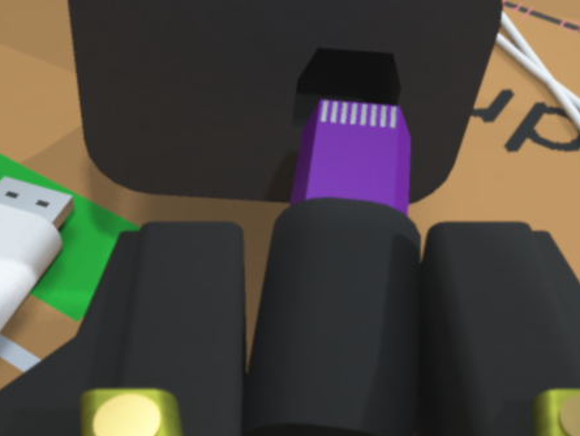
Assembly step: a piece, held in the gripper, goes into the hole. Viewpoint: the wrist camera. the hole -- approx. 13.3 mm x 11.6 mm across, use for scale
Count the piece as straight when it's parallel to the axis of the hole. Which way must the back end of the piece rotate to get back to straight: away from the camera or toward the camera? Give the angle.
Toward the camera, 3.4°
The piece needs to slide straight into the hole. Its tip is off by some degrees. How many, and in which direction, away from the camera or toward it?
3.4 degrees, toward the camera.
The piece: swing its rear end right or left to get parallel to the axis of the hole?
Right
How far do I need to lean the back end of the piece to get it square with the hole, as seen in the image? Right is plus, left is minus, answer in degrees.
8.6°
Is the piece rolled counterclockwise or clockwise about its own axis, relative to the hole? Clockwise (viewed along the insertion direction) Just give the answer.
Counterclockwise
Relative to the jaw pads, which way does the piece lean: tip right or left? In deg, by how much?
Right, 8.0 degrees
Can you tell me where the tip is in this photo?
(355, 139)
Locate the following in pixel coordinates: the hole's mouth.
(348, 92)
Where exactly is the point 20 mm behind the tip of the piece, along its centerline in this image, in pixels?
(342, 268)
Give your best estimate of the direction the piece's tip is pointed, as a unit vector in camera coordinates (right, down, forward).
[0.14, -0.79, 0.59]
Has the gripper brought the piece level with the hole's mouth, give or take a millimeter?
No
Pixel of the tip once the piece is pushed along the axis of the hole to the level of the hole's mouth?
(349, 92)
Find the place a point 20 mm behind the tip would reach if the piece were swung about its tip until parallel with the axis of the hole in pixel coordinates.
(370, 258)
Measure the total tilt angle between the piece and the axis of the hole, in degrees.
9.3 degrees
